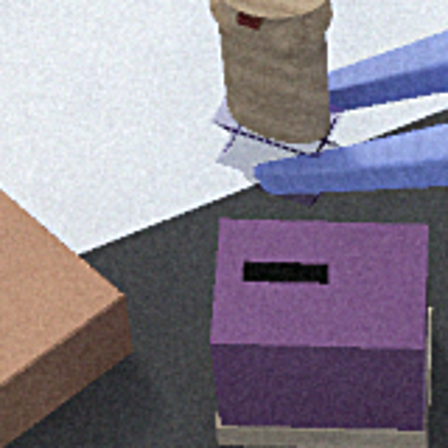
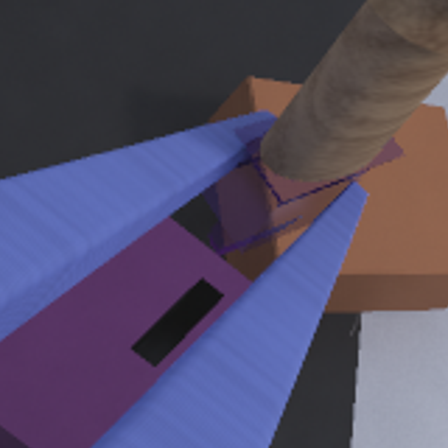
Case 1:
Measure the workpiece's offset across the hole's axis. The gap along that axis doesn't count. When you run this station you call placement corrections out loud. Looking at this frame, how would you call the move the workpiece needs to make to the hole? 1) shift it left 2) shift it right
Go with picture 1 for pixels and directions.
1

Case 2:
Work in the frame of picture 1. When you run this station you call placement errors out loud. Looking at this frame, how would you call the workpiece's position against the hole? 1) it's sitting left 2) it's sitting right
2

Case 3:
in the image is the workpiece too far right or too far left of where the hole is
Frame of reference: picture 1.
too far right

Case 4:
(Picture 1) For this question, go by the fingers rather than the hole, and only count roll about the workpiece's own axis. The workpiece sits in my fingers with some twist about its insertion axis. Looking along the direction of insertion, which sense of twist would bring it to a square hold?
Counterclockwise

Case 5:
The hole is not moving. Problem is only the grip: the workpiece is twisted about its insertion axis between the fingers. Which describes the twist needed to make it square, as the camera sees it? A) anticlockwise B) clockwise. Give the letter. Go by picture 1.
A

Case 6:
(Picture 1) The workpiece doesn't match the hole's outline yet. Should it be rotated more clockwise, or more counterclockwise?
It should be rotated more counterclockwise.

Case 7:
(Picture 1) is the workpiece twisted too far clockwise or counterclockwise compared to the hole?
clockwise
